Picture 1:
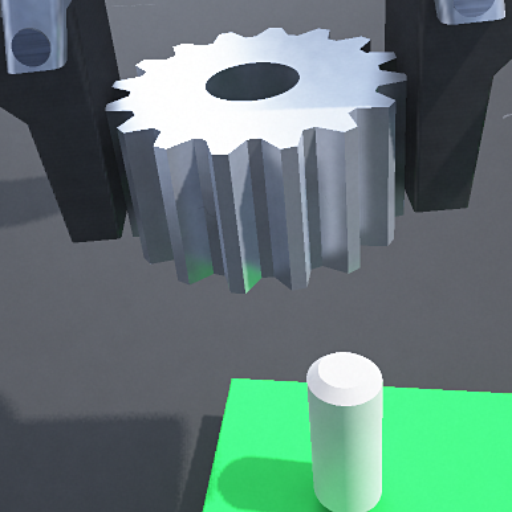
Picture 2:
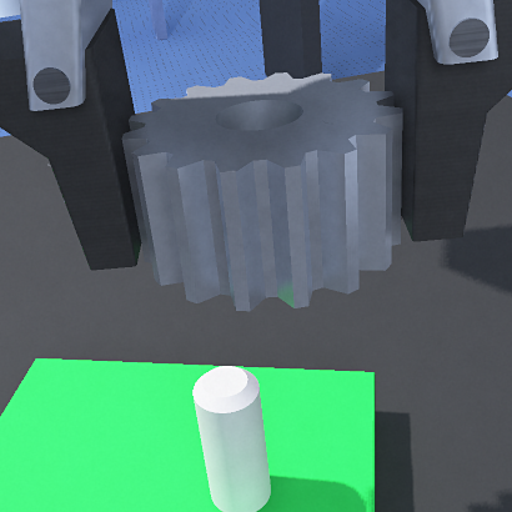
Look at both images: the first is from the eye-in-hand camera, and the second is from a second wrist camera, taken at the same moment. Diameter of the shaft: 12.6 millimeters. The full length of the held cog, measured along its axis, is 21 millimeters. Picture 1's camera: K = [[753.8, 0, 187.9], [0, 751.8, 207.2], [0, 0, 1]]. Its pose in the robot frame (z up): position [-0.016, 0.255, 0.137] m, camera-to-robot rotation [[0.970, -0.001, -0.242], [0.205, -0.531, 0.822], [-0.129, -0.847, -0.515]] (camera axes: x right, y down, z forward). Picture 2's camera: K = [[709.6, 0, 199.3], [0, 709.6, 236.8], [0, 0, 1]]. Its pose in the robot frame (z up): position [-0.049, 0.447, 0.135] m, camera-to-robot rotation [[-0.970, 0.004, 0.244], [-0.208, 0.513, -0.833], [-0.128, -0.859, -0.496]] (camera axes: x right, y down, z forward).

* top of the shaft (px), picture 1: (343, 369)
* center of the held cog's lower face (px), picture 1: (264, 207)
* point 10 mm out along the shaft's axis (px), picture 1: (342, 323)
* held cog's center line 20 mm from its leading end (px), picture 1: (252, 85)
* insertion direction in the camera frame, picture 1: [0.13, 0.85, 0.52]
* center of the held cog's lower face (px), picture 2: (269, 237)
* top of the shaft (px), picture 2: (224, 381)
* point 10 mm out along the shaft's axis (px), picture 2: (218, 338)
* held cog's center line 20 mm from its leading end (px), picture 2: (259, 118)
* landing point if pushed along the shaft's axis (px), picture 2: (283, 386)
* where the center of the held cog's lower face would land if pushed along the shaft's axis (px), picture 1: (278, 362)

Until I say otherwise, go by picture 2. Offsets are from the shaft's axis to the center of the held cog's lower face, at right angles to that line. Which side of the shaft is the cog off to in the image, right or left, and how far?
Right, 11 mm

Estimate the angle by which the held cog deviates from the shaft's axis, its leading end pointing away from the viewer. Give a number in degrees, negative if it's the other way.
-1.2

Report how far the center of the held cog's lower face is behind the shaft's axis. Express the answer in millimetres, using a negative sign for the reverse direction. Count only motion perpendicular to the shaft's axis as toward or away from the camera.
-3

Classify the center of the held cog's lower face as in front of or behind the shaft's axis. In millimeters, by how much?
in front, 3 mm

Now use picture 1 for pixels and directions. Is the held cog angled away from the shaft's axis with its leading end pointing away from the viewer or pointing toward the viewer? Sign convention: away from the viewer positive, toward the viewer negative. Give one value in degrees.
1.2
